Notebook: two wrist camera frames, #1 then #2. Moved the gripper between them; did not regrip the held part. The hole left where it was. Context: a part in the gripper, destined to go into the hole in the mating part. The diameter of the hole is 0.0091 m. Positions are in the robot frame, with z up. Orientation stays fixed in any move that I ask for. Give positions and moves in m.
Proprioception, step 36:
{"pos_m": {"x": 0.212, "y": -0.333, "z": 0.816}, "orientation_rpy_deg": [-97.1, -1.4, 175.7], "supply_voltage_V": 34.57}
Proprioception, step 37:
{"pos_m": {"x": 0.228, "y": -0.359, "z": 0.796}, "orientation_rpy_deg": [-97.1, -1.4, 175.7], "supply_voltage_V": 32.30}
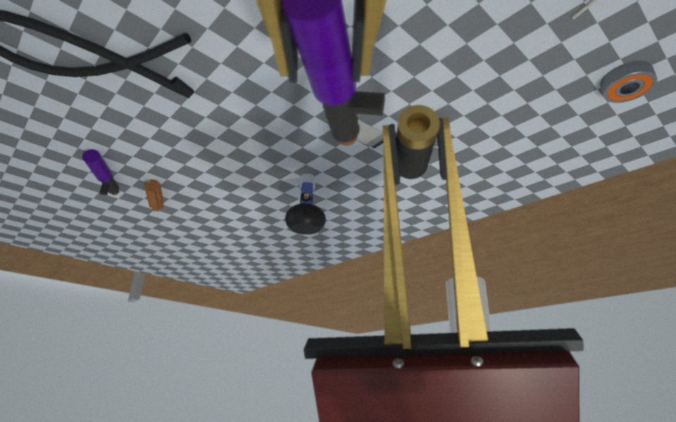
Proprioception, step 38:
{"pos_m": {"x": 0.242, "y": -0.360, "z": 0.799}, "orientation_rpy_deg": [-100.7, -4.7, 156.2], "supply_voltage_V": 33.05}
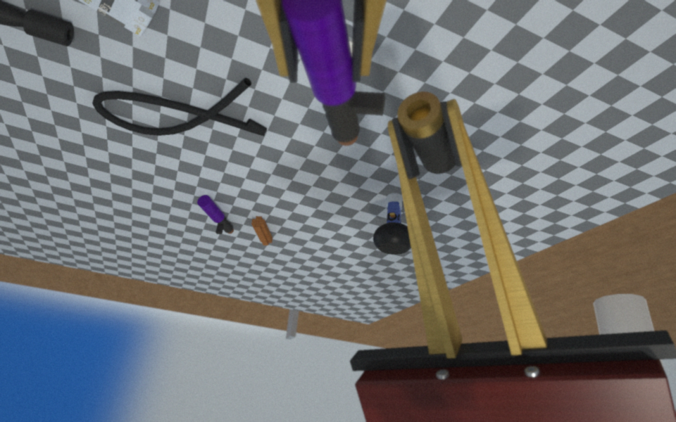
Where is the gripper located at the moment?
{"x": 0.242, "y": -0.360, "z": 0.799}

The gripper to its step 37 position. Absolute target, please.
{"x": 0.228, "y": -0.359, "z": 0.796}
